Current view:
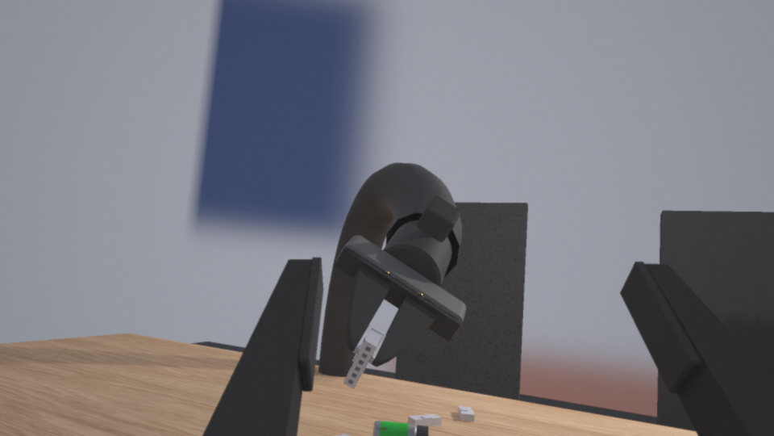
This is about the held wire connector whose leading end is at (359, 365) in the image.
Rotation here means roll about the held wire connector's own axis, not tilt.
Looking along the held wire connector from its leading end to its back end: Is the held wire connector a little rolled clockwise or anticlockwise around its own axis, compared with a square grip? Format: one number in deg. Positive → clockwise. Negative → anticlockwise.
-5
